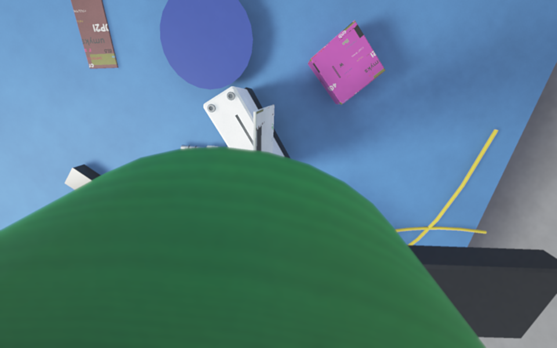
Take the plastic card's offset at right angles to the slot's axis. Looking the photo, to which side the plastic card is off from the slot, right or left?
Right

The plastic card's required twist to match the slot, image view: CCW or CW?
CCW

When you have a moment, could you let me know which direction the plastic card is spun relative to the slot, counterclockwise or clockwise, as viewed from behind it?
Clockwise

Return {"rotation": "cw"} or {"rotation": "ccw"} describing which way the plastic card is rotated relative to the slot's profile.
{"rotation": "cw"}

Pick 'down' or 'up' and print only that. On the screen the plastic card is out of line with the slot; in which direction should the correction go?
down
